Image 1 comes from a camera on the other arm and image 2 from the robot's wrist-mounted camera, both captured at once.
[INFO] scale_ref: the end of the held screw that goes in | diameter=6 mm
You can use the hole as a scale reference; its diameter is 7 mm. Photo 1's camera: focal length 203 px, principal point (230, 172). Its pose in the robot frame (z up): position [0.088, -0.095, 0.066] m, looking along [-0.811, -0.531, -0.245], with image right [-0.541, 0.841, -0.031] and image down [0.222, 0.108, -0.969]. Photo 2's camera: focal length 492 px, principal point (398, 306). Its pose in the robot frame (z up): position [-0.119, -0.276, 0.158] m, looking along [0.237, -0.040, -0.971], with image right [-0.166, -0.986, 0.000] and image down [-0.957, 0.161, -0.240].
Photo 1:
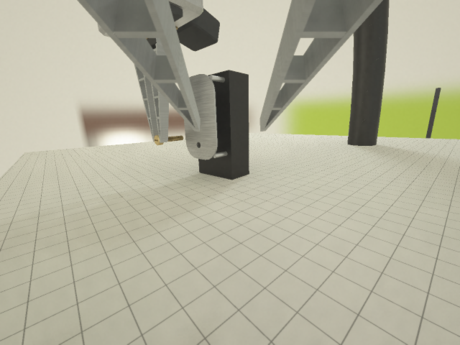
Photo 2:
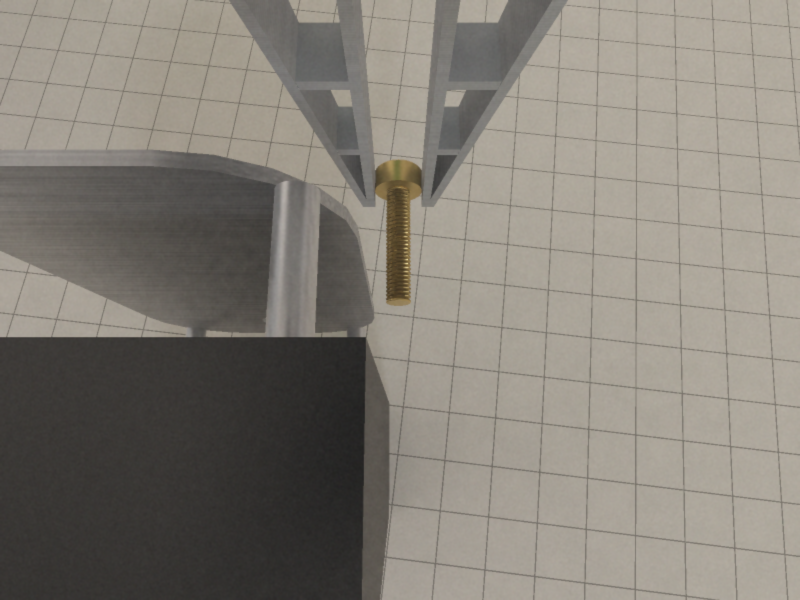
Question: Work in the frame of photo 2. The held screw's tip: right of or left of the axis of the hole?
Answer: Right

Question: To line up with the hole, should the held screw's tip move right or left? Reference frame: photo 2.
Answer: Left

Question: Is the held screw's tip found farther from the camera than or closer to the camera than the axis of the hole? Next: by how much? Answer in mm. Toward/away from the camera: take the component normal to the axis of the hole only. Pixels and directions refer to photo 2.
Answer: Closer, 11.1 mm

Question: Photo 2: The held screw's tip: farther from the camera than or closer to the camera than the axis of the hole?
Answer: Closer

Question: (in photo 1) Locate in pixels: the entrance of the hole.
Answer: (198, 145)

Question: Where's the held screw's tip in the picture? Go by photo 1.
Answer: (182, 137)

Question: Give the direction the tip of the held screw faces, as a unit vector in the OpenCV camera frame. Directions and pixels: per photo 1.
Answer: [0.67, -0.20, 0.71]

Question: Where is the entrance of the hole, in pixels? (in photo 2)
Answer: (276, 313)

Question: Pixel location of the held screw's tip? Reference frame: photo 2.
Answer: (398, 303)

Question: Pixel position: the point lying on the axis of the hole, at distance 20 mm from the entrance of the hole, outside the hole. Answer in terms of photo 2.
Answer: (281, 236)

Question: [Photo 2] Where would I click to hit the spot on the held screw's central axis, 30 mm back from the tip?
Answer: (398, 184)

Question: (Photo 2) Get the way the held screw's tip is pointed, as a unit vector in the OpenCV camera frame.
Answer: [0.00, 0.97, -0.24]

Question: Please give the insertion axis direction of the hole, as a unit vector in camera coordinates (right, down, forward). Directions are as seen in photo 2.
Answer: [0.00, 0.97, -0.24]

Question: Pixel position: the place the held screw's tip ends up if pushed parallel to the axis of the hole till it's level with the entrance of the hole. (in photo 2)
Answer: (398, 306)

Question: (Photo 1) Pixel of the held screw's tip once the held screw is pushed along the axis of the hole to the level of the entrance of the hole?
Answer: (182, 137)
